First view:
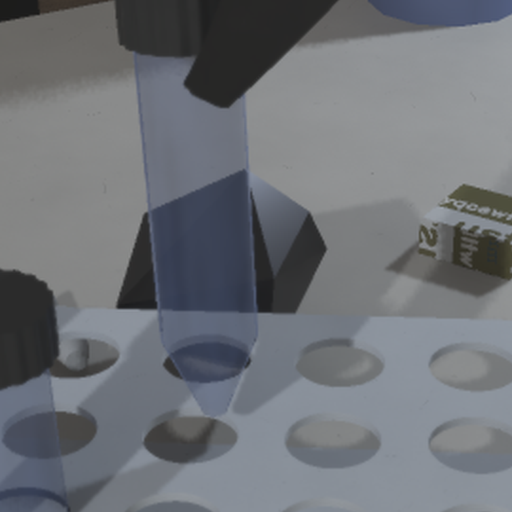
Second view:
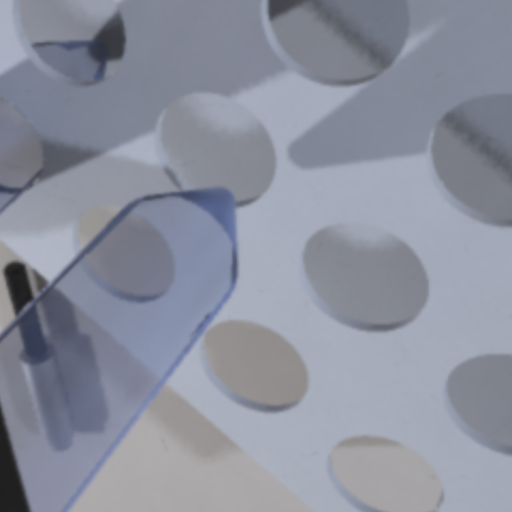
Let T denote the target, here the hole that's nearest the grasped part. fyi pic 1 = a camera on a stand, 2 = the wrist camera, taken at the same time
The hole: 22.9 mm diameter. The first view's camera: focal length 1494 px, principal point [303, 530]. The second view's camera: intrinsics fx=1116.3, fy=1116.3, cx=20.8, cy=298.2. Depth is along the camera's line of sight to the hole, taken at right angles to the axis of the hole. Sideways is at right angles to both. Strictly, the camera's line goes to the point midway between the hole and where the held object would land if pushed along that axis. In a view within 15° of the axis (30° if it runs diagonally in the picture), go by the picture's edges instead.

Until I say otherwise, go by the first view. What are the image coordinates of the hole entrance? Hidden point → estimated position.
[190, 435]

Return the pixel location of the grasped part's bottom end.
[215, 410]

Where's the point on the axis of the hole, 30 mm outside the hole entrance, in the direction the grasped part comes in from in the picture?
[183, 325]

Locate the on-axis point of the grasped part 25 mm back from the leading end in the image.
[207, 313]

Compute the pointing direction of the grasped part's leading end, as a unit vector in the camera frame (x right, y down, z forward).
[0.03, 0.82, 0.57]

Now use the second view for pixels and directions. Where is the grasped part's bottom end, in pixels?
[220, 201]

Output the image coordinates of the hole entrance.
[213, 152]

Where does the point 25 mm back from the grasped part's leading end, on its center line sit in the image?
[158, 273]

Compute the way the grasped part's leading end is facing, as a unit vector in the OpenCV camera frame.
[0.51, -0.51, 0.70]

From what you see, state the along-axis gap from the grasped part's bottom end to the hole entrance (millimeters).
7.7

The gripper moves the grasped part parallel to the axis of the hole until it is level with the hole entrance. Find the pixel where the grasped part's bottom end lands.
[238, 178]

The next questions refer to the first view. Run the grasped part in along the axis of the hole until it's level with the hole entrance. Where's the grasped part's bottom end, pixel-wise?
[216, 438]

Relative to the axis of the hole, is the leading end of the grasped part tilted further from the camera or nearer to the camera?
Nearer

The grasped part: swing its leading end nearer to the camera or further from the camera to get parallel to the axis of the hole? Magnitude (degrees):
4 degrees further

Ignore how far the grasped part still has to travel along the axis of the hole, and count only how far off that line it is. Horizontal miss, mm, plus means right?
6.1 mm

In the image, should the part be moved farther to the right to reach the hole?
No

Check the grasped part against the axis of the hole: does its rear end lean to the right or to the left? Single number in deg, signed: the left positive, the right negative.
1

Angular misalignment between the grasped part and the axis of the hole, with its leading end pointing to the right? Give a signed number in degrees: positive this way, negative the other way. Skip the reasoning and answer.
1
